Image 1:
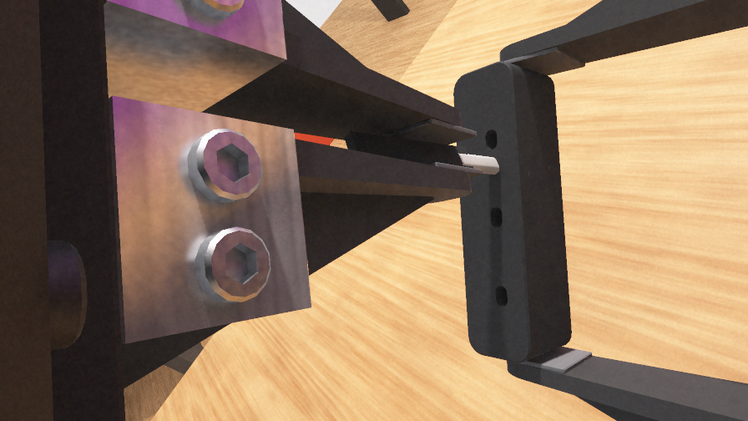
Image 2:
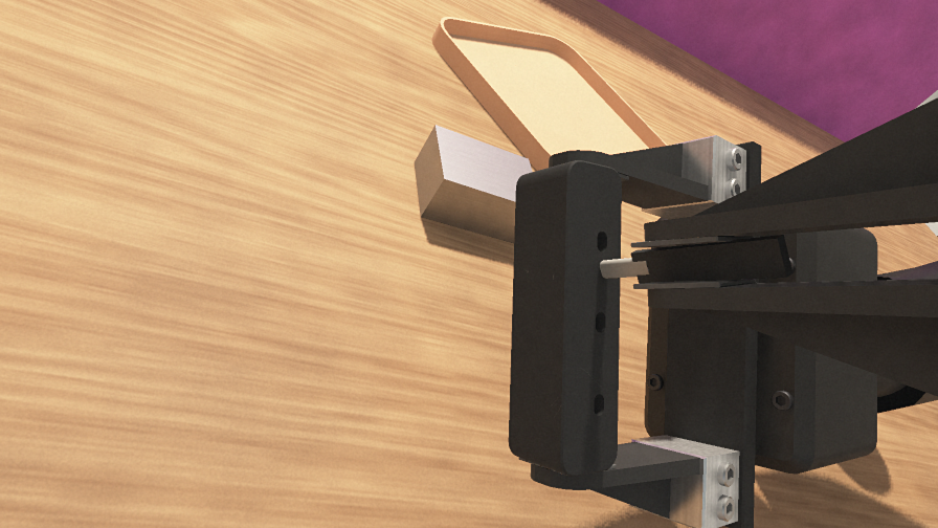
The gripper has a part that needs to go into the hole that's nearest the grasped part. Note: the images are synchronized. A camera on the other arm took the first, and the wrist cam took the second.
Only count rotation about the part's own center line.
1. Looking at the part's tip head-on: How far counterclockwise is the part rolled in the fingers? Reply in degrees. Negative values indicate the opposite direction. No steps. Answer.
-17
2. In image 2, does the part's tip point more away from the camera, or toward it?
Away
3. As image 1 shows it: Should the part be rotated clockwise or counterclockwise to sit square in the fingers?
Clockwise
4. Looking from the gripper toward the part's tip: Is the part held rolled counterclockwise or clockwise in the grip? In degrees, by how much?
17° counterclockwise
